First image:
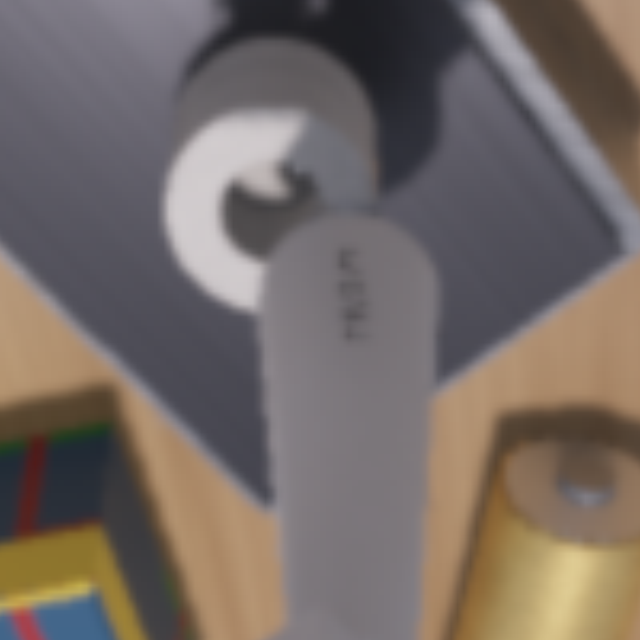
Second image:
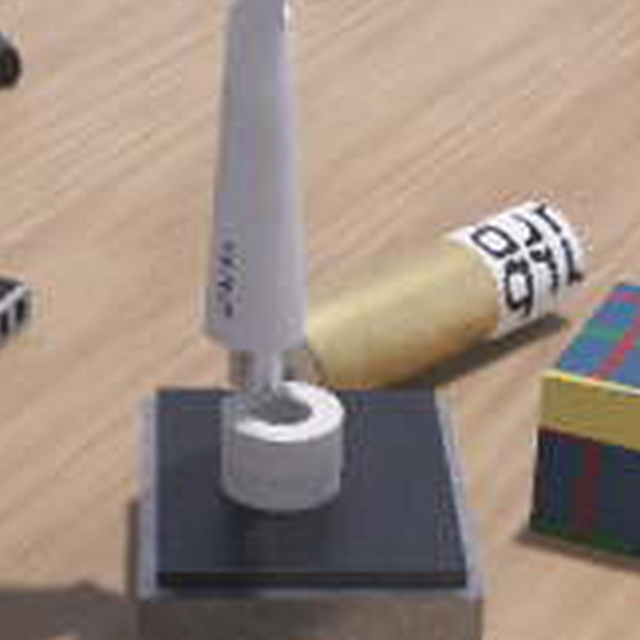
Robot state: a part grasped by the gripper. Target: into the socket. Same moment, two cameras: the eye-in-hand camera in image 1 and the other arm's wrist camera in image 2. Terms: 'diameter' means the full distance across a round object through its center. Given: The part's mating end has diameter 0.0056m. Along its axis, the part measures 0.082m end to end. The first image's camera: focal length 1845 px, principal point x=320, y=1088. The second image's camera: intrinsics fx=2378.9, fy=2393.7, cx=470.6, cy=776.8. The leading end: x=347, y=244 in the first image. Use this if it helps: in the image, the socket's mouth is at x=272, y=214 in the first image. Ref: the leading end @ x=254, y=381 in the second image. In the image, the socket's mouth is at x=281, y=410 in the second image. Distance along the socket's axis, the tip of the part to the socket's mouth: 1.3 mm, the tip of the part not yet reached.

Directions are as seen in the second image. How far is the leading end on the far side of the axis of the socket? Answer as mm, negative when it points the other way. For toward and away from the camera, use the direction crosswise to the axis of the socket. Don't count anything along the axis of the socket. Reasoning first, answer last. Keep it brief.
The second image: leading end at x=254, y=381, socket at x=281, y=410
The first image: leading end at x=347, y=244, socket at x=272, y=214
Let g be the gap along the axis, d the offset away from the second image's camera, and s the offset to the right in the second image
s ≈ -2.9 mm
In the second image it looks 2.9 mm out along the axis: 0.88 g + 0.48 d = 2.9
In the first image it looks 4.6 mm across the axis (right is positive): 0.64 d - 0.77 s = 4.6
Solving: g = 1.3 mm, d = 3.7 mm
=> 3.7
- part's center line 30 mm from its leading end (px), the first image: x=352, y=568
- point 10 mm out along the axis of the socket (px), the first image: x=269, y=308
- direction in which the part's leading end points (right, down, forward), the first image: [0.00, -0.81, 0.58]
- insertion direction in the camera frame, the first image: [0.00, -0.81, 0.58]
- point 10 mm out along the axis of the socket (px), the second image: x=283, y=322
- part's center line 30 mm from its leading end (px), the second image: x=257, y=103
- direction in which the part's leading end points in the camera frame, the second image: [-0.06, 0.80, 0.60]
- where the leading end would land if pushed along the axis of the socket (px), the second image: x=254, y=392
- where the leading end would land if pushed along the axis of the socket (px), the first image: x=347, y=232
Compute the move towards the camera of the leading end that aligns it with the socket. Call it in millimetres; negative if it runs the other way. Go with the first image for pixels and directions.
1.1
